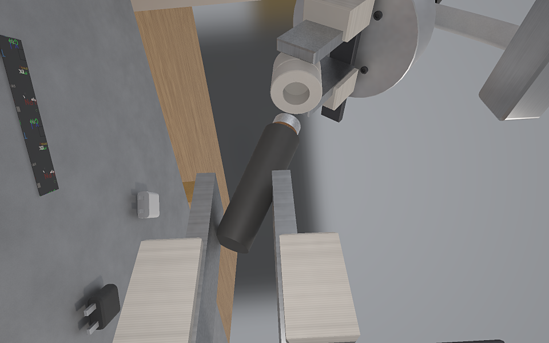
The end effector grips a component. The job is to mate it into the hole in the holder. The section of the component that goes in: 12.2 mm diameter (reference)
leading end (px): (287, 122)
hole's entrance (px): (296, 93)
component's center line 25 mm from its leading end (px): (267, 166)
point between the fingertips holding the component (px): (246, 190)
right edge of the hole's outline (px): (309, 94)
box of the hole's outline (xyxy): [282, 82, 309, 104]
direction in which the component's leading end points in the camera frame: [0.35, -0.78, 0.51]
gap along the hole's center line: 24.2 mm
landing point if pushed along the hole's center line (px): (289, 90)
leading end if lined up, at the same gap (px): (295, 126)

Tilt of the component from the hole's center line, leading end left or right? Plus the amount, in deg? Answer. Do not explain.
17° right

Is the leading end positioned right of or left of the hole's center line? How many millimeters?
3.3 mm left

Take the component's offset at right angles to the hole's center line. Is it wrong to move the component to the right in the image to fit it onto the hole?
No

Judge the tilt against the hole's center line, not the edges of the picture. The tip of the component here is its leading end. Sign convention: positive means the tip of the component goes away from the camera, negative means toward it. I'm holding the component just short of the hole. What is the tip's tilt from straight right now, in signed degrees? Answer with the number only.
-7

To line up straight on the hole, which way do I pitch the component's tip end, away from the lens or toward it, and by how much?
Away from the lens, 7°

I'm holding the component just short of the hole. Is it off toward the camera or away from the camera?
It's off toward the camera.

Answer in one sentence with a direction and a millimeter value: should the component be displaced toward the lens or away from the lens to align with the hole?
It should be displaced 1.8 mm away from the lens.
